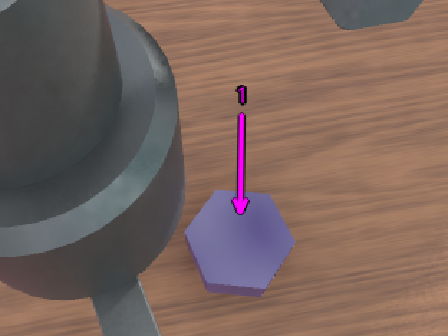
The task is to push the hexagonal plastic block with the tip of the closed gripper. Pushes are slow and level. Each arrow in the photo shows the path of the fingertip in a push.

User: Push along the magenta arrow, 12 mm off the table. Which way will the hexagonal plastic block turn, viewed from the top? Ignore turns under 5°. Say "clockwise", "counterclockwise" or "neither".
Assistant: neither
